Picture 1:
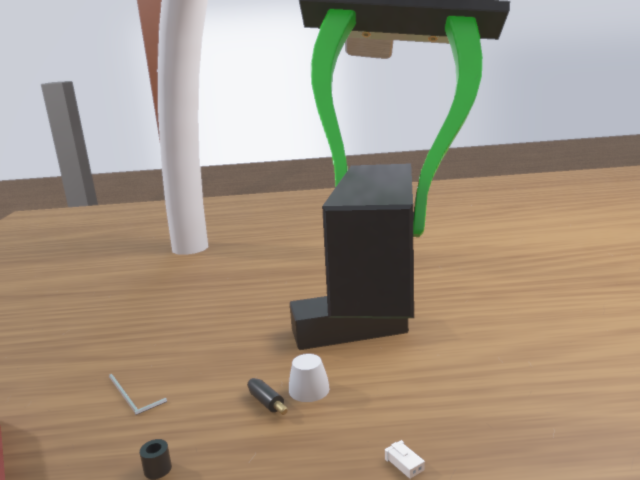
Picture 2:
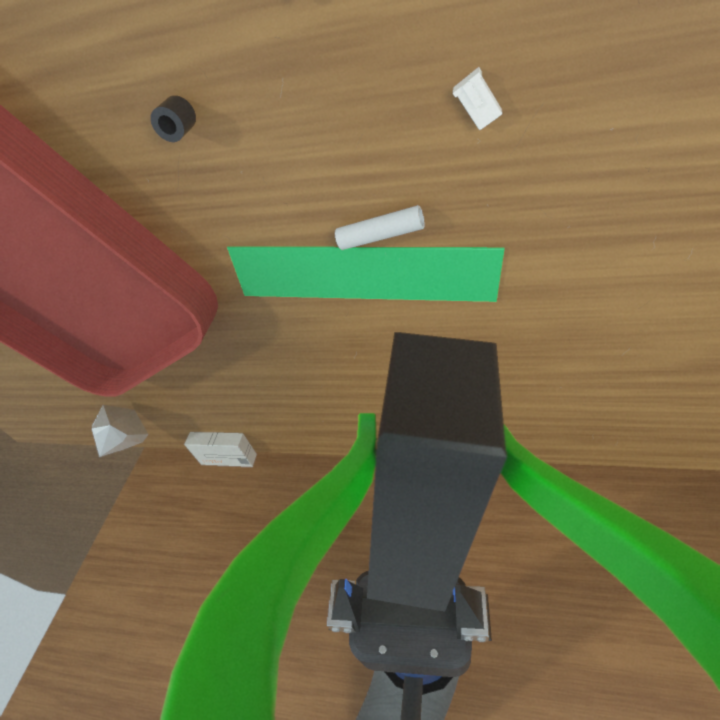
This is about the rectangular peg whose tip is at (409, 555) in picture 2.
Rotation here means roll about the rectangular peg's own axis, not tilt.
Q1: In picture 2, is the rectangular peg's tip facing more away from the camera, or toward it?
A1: Away
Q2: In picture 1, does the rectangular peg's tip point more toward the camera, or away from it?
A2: Toward
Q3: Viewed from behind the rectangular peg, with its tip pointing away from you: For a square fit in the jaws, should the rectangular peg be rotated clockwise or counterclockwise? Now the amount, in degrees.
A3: Counterclockwise, 7°
